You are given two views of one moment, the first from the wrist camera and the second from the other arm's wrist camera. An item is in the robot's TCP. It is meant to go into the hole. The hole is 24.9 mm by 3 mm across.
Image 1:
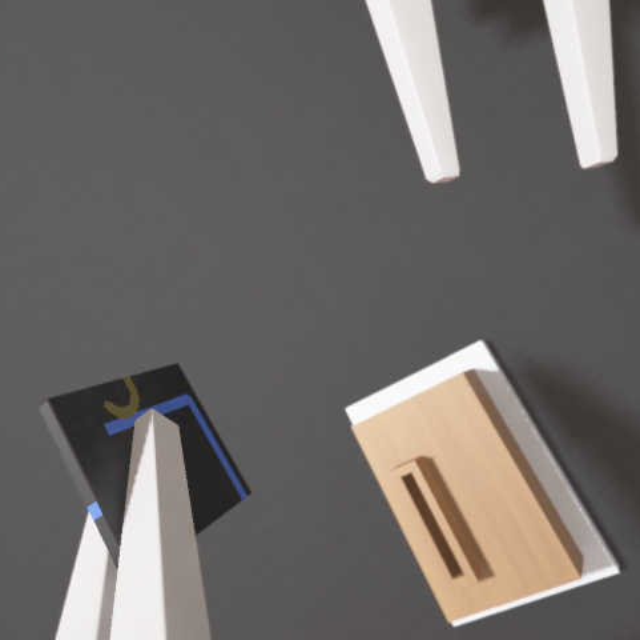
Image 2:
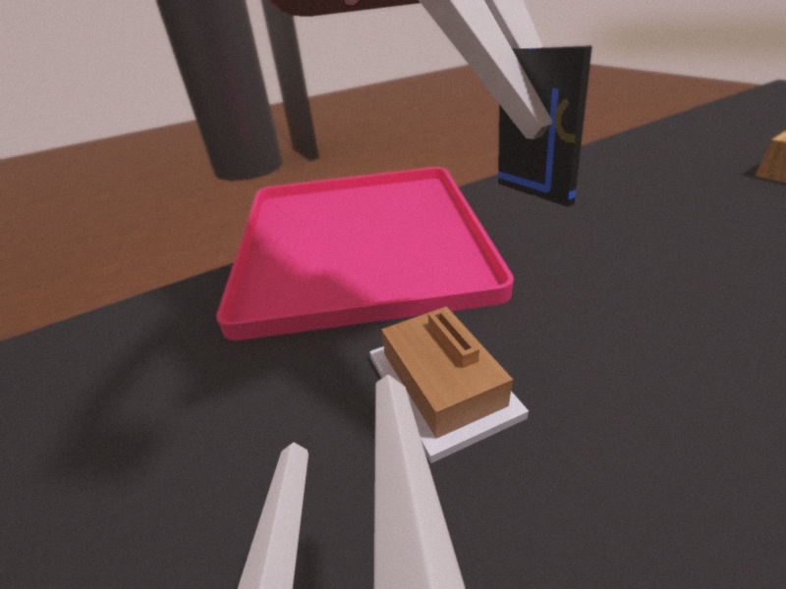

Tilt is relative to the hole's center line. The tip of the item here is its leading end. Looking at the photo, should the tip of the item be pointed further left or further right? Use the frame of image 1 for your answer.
It should be pointed further right.
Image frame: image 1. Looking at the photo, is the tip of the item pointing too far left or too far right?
It's pointing too far left.
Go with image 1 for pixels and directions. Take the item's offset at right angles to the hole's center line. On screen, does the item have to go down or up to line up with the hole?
Down
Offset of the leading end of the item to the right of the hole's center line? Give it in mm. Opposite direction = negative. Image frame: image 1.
-18
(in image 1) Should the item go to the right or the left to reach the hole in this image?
The right
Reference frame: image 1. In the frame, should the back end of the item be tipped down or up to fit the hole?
up
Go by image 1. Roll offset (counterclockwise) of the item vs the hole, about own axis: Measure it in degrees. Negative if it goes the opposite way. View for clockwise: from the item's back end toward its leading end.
5
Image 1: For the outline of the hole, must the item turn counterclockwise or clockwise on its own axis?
clockwise
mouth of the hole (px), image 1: x=431, y=524
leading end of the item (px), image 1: x=209, y=428
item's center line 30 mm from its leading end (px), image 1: x=94, y=484
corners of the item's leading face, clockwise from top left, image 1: x=169, y=369, x=178, y=362, x=252, y=492, x=242, y=498
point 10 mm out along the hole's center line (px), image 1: x=421, y=536
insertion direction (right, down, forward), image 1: [0.50, 0.11, 0.86]
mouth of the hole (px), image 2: x=452, y=330
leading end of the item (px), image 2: x=532, y=193
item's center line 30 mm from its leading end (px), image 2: x=541, y=58
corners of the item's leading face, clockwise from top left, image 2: x=497, y=184, x=503, y=182, x=574, y=205, x=567, y=207
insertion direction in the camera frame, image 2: [0.07, 0.80, 0.60]
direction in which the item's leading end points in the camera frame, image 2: [0.12, 0.84, 0.53]
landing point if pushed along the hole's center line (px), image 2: x=506, y=389
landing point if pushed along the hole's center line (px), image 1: x=357, y=388
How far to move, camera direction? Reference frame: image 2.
29 mm away from the camera.
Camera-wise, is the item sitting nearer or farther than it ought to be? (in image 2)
nearer
